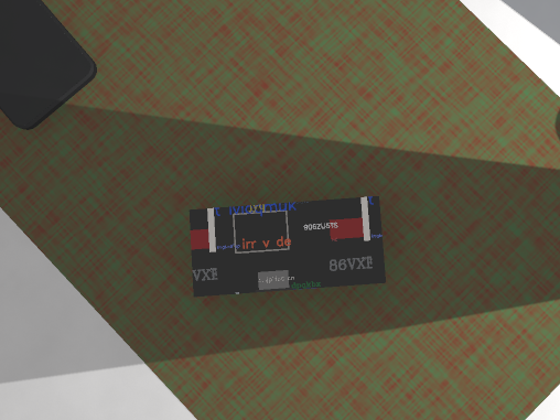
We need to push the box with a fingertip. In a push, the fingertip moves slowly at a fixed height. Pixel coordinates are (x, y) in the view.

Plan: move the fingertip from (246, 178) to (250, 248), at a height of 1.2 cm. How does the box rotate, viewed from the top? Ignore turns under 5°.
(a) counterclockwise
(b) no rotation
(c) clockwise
a
